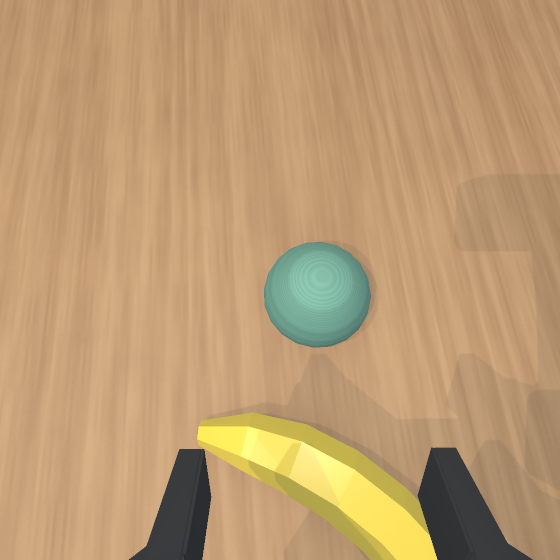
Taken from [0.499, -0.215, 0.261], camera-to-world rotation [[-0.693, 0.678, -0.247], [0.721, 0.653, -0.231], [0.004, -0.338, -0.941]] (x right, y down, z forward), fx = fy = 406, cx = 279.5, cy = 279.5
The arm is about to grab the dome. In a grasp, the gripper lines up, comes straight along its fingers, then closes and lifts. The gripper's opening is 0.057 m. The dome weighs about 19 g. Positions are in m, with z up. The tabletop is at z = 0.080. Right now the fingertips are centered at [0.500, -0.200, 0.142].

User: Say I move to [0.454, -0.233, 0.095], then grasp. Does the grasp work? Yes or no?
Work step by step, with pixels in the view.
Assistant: Open fingertips: [253, 313] and [389, 312]
Their height above the table: 0.015 m
Way in: clear.
The fingers overlap it by 0.005 m from their tips.
They meet a corner or a slope.
That's too steep for friction to hold.
Answer: No
